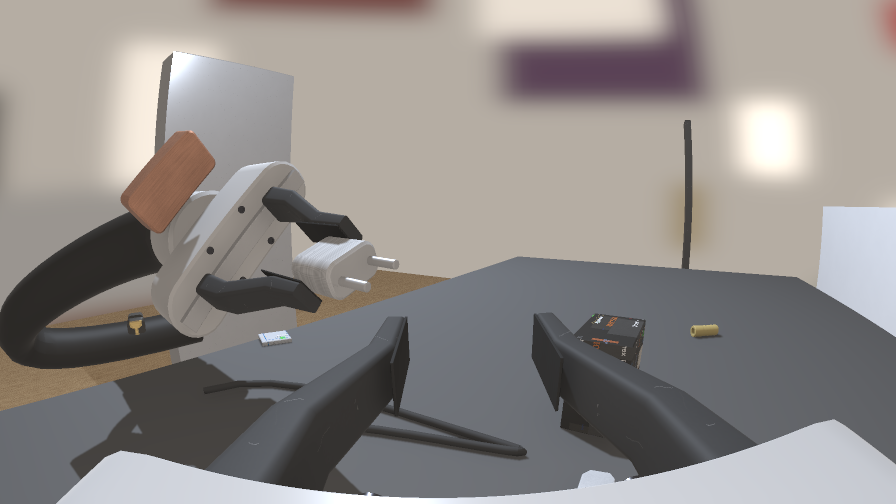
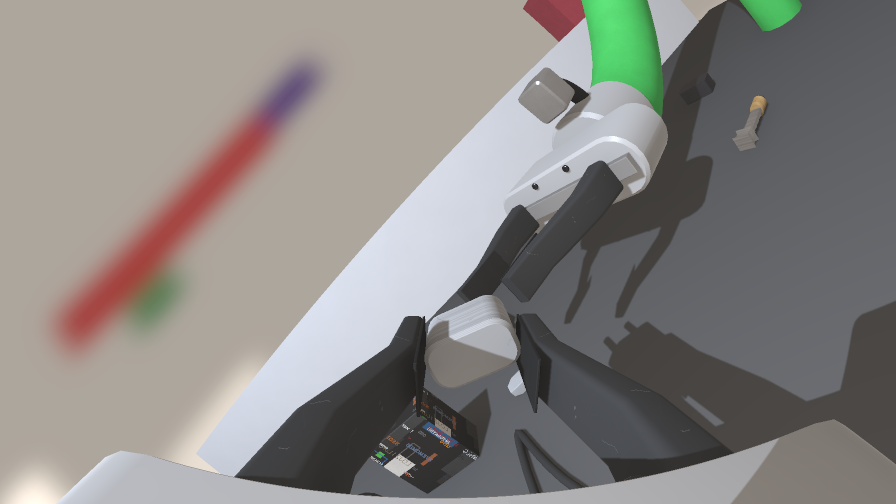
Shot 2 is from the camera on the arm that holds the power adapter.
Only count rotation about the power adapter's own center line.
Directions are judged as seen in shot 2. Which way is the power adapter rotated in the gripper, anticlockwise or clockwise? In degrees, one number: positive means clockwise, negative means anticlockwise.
-24

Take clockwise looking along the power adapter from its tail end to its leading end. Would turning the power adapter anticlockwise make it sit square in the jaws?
No

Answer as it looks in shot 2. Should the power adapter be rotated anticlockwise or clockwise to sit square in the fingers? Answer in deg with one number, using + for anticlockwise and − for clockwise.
-24
